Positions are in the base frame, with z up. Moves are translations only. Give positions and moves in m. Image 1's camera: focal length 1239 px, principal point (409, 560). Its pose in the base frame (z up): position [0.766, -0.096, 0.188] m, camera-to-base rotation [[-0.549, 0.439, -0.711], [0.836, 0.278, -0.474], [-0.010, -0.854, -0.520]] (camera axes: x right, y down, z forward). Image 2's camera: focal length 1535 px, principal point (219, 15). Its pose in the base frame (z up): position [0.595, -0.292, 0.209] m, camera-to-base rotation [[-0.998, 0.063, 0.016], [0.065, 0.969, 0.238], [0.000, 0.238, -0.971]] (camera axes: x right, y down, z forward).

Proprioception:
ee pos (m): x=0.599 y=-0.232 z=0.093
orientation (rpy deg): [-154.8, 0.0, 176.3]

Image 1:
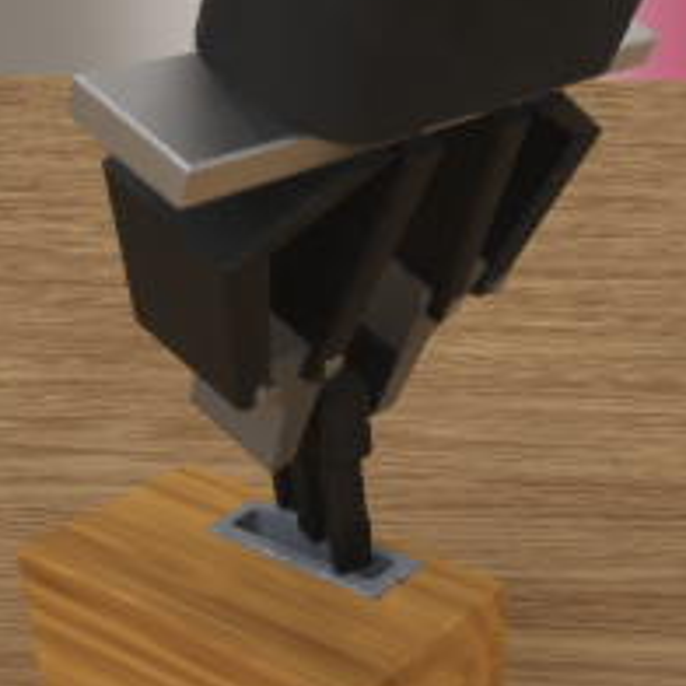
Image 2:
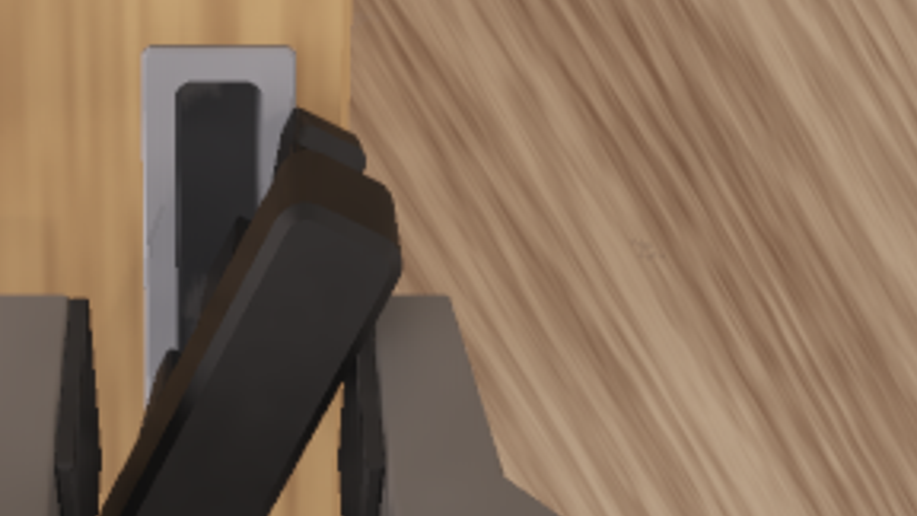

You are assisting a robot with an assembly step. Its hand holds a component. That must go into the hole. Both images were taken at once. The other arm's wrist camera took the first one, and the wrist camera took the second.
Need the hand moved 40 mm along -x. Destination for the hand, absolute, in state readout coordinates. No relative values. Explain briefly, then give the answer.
Now at x=0.599 y=-0.232 z=0.093
Move by x=-0.040 y=0.000 z=0.000
x: 0.599 - 0.040 = 0.559
y: -0.232 + 0.000 = -0.232
z: 0.093 + 0.000 = 0.093
Final answer: x=0.559 y=-0.232 z=0.093
